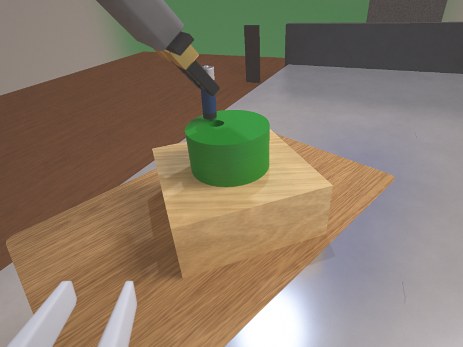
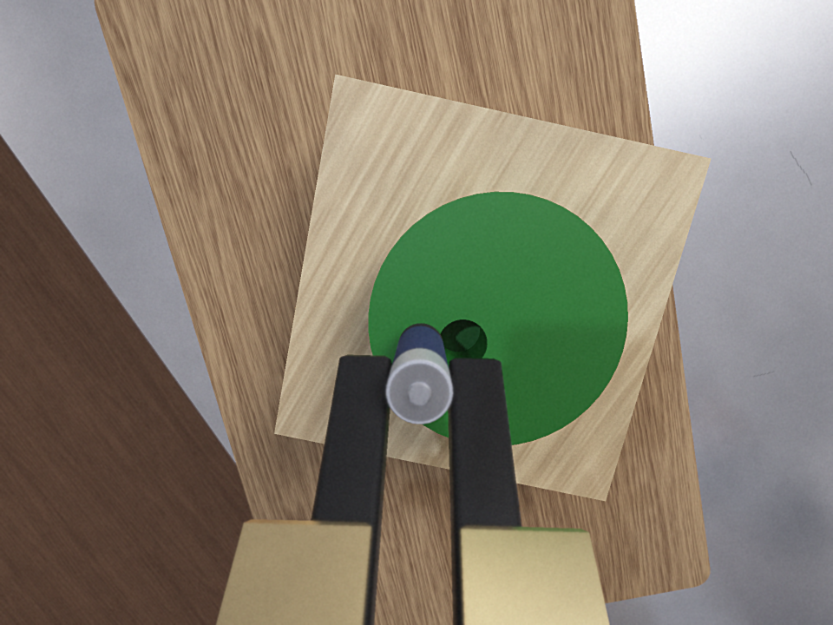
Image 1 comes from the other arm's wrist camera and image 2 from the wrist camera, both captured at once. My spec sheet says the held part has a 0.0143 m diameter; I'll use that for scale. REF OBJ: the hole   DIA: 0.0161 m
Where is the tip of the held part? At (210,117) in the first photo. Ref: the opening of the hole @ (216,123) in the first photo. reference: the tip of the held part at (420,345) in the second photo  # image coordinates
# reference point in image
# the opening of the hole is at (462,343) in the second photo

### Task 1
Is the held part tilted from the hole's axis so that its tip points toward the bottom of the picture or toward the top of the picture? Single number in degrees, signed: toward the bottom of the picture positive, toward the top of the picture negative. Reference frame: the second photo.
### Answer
2.0
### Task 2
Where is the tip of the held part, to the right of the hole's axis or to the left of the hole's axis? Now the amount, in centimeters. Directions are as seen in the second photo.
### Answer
Left, 1.4 cm
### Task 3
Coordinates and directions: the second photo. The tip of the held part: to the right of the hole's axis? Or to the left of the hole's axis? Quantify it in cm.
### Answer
Left, 1.4 cm
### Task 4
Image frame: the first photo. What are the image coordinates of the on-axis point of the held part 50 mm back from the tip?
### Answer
(206,67)
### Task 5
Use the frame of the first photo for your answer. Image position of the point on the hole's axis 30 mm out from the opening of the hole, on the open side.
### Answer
(213,94)
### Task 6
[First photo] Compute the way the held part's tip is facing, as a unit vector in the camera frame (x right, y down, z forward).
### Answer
[0.04, 0.85, 0.53]
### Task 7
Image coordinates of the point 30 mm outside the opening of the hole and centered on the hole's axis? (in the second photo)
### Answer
(472,370)
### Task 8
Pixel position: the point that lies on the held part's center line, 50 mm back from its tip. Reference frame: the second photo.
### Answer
(419,392)
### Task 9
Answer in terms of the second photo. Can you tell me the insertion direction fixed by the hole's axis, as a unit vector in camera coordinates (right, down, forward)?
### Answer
[0.01, -0.17, 0.99]
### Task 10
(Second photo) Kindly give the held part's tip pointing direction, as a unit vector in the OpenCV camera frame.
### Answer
[0.01, -0.14, 0.99]
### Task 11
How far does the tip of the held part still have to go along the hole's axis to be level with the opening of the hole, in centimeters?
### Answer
0.2 cm
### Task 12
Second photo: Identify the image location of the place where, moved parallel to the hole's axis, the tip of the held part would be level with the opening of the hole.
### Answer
(420,343)
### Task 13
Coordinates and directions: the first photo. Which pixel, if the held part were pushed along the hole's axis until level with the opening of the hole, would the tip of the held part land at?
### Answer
(210,119)
